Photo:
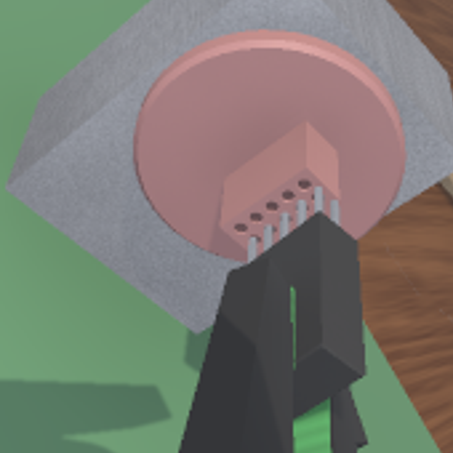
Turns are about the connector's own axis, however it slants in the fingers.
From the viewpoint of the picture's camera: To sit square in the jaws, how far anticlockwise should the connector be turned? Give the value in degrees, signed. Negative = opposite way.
-20

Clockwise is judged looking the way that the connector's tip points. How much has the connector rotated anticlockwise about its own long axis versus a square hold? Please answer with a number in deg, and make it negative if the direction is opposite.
20

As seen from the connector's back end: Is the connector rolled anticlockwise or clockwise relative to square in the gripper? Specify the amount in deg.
Anticlockwise, 20 deg
